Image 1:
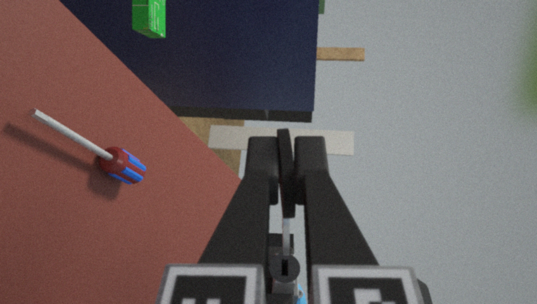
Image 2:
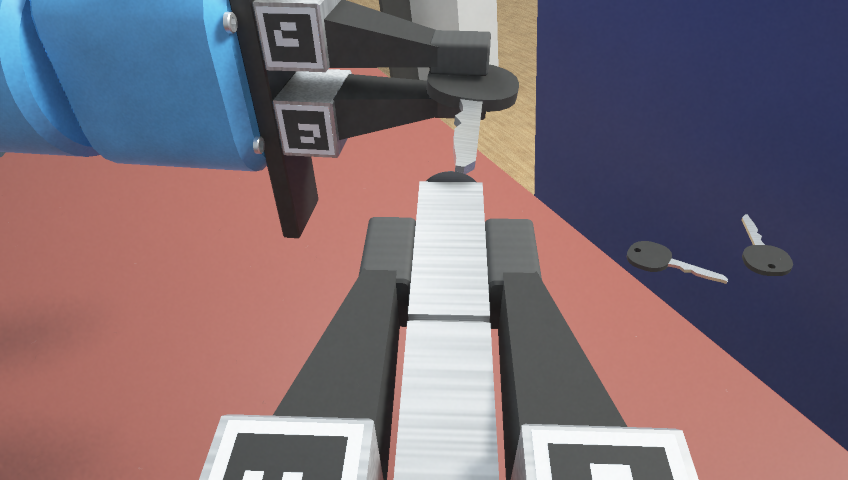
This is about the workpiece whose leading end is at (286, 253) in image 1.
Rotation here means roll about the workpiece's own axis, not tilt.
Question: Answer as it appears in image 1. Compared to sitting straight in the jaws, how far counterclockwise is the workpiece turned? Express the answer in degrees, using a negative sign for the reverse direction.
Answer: 5.1
